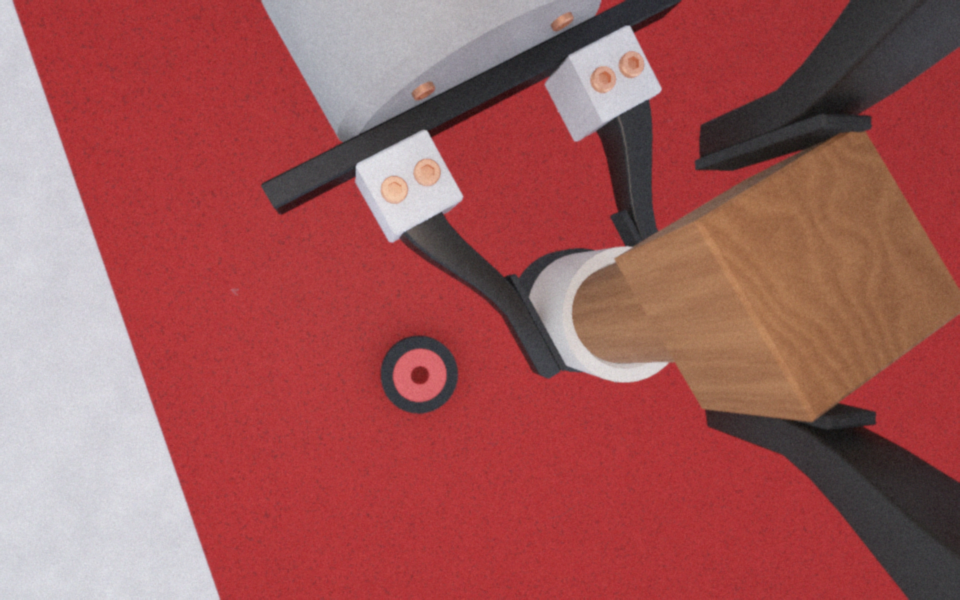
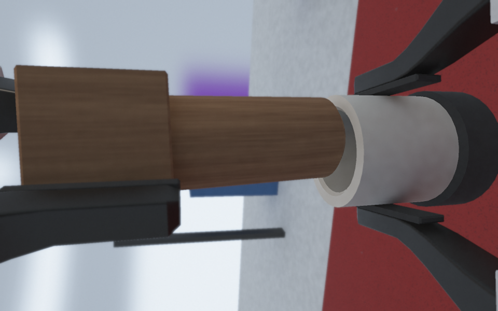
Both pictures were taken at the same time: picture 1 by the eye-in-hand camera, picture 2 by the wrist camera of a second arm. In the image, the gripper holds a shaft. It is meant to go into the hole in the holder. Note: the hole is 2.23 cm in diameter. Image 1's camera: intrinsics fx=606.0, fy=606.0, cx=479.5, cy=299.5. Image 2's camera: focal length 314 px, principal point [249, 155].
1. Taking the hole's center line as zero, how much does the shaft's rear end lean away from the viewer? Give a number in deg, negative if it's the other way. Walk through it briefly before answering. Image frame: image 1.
Tip at [615, 315]
50 mm back along its center line: [761, 282]
If it were straight, that would be at [777, 330]
The difference has a component of 17.6 px toward the viewer
At about 6.47 px/mm, that's 17.6 / 6.47 = 2.7 mm
Its rear end leans asin(2.7 / 50) = 3° that way, so its tip points away from the viewer
Answer: -3

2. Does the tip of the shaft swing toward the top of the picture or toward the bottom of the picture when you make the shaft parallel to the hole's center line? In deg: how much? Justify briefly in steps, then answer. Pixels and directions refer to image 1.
Tip at [615, 315]
50 mm back along its center line: [761, 282]
If it were straight, that would be at [777, 330]
The difference has a component of 46.8 px toward the top of the picture
At about 7.43 px/mm, that's 46.8 / 7.43 = 6.3 mm
Its rear end leans asin(6.3 / 50) = 7° that way, so its tip points toward the bottom of the picture
Answer: 7° up

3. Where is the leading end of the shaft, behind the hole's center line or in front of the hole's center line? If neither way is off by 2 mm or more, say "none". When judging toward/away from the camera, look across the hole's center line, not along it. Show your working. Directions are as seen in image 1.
Image 1: tip at [615, 315], hole at [626, 314]
Image 2: tip at [324, 137], hole at [331, 151]
Let g be the gap along the axis, d the offset away from image 1's camera, and s the offset downward in image 1
s ≈ 0.3 mm
In image 1 it looks -2.4 mm out along the axis: 0.44 g + 0.9 d = -2.4
In image 2 it looks 1.8 mm out along the axis: 0.89 g + 0.26 d + 0.38 s = 1.8
Solving: g = 3.1 mm, d = -4.2 mm
Answer: in front

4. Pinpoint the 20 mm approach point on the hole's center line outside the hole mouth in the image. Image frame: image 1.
[674, 319]

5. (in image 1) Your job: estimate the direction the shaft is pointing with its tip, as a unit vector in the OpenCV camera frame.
[-0.18, 0.11, 0.98]

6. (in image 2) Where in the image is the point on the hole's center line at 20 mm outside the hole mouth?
[260, 153]

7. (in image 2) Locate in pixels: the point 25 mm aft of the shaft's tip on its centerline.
[233, 141]

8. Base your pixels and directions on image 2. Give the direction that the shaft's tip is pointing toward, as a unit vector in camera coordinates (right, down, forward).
[0.94, -0.05, 0.35]

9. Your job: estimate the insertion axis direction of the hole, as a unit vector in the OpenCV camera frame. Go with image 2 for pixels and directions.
[0.98, -0.03, 0.22]

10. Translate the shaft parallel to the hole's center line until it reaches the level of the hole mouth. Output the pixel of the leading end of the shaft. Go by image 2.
[335, 137]

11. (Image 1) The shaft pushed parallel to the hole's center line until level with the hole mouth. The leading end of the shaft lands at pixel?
[609, 314]

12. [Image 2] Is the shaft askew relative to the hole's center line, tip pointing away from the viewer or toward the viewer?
away

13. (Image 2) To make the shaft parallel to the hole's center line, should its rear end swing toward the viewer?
no
